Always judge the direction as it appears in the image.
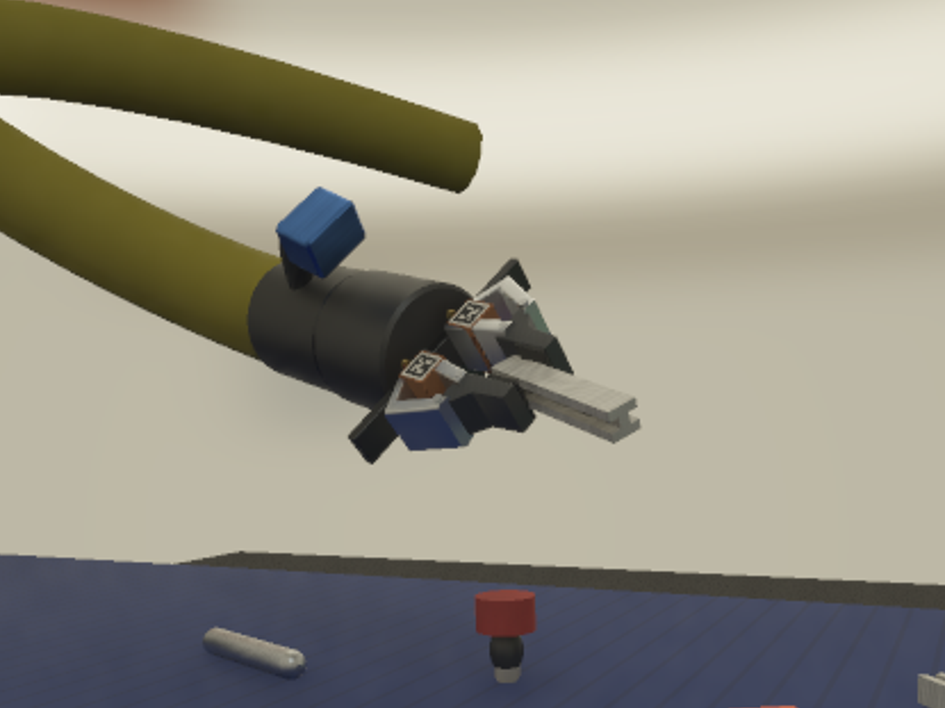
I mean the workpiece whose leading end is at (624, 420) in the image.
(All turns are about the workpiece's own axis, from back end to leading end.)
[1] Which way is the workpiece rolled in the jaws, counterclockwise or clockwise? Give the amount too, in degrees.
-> 18 degrees clockwise
